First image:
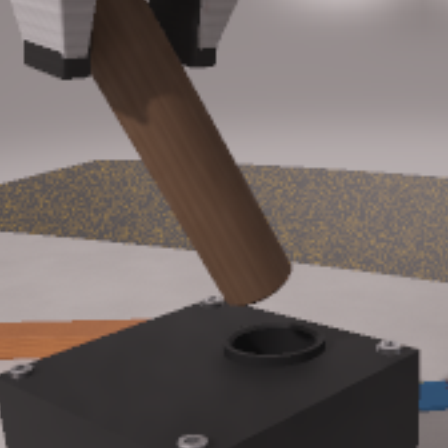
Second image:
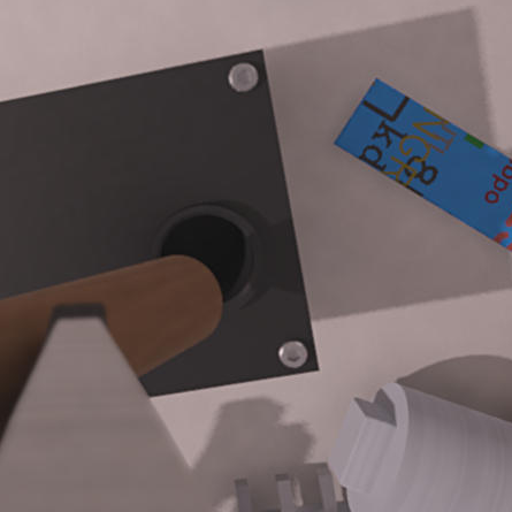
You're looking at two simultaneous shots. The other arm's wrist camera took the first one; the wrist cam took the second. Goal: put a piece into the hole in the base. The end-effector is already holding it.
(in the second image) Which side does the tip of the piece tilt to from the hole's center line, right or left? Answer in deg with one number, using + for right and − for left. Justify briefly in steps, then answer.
Tip at (182, 298)
50 mm back along its center line: (41, 356)
If it were straight, that would be at (196, 407)
The difference has a component of 157.5 px left
At about 7.31 px/mm, that's 157.5 / 7.31 = 21.5 mm
Its back end leans asin(21.5 / 50) = 25° that way, so its tip points right
Answer: +25
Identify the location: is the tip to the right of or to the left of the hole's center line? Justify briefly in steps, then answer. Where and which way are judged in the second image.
Tip at (182, 298), hole at (206, 261)
Gap along the axis ≈ 16.2 mm
Pushed straight in, it lands at (179, 278)
Its miss has a component of 27.1 px left
Scale that way ≈ 4.4 px/mm
Offset = 27.1 / 4.4 = 6.2 mm
Answer: left
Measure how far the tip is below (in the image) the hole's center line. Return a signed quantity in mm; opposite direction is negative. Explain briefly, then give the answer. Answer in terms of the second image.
Tip at (182, 298), hole at (206, 261)
Gap along the axis ≈ 16.2 mm
Pushed straight in, it lands at (179, 278)
Its miss has a component of 17.3 px toward the bottom of the picture
Scale that way ≈ 4.29 px/mm
Offset = 17.3 / 4.29 = 4.0 mm
Answer: +4.0
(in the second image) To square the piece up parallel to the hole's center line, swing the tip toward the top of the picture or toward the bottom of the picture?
up
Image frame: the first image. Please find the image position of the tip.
(260, 285)
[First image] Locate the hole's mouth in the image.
(273, 338)
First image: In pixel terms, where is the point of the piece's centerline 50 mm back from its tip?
(158, 107)
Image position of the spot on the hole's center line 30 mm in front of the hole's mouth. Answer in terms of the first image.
(268, 223)
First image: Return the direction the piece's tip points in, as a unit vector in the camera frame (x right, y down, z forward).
[0.43, 0.73, 0.52]
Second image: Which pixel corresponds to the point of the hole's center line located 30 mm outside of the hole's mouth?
(219, 299)
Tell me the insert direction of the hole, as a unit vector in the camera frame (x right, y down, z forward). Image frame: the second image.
[0.07, -0.09, 0.99]
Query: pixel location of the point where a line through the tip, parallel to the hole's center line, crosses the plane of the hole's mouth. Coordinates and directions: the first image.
(263, 348)
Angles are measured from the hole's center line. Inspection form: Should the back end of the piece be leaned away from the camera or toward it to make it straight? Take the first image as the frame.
The back end should be leaned 11° away from the camera.
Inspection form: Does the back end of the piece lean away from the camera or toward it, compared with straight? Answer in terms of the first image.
The back end leans 11° toward the camera.
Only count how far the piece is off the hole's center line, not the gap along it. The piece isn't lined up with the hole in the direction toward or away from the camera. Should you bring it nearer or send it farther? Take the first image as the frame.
Farther
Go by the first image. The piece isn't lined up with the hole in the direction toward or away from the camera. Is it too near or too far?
Too near
